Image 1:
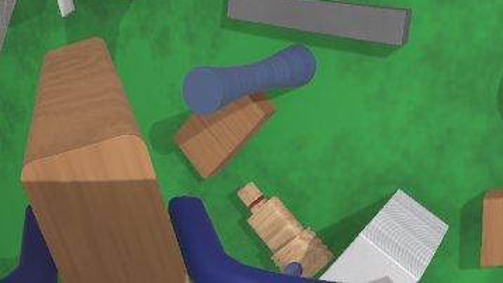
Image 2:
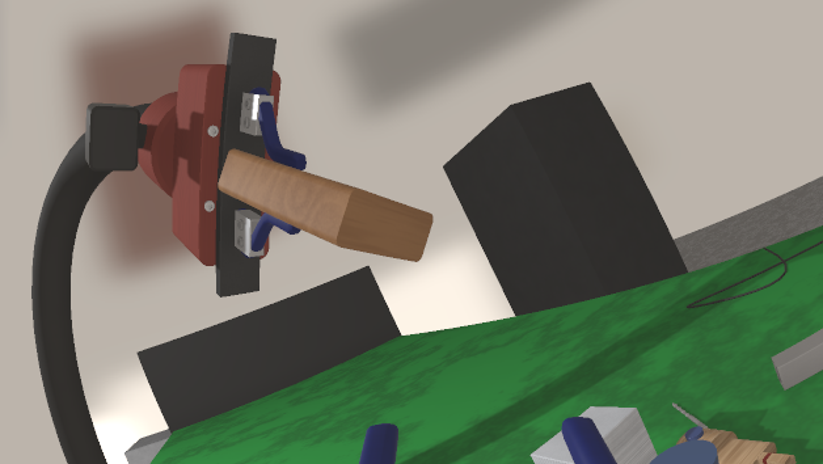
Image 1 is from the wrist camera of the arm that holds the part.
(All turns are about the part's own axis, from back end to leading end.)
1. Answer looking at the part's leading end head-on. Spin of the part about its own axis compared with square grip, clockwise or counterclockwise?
Clockwise

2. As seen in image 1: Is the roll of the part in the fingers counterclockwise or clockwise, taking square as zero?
Counterclockwise

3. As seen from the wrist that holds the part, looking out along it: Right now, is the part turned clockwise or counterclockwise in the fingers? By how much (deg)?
18 deg counterclockwise
